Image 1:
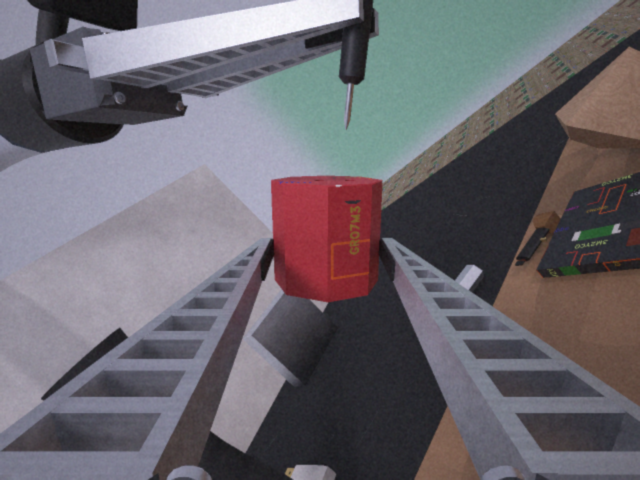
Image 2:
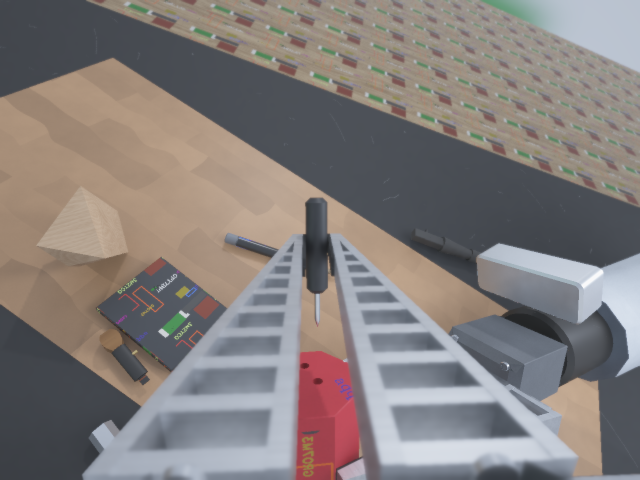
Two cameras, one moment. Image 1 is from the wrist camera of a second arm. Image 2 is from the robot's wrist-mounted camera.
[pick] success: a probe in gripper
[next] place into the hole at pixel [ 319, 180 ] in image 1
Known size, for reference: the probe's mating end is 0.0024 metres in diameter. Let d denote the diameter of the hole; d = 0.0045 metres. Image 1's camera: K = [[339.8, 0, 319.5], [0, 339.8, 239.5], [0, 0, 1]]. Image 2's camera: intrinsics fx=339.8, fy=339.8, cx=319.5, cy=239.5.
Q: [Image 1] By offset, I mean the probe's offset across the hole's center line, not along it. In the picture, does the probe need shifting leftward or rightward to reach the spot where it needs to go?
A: It needs shifting leftward.

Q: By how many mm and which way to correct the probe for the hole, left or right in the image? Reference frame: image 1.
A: 10 mm left

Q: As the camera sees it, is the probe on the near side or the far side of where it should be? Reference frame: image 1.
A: the near side

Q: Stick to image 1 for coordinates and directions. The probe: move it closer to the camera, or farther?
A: Farther

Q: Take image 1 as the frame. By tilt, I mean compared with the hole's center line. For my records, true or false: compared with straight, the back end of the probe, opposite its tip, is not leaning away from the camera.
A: True

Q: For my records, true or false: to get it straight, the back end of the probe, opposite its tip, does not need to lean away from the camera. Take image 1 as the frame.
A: False
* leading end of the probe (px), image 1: (346, 130)
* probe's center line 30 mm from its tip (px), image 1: (355, 40)
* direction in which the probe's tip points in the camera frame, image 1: [-0.09, 0.95, 0.30]
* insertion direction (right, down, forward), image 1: [0.00, 0.97, 0.26]
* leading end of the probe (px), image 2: (317, 326)
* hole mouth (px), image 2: (317, 381)
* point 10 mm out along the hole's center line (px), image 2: (317, 360)
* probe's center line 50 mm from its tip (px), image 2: (316, 214)
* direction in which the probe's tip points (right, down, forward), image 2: [0.01, 0.99, 0.15]
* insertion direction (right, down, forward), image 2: [0.01, 0.97, 0.25]
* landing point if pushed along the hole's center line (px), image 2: (317, 365)
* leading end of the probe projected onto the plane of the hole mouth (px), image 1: (345, 181)
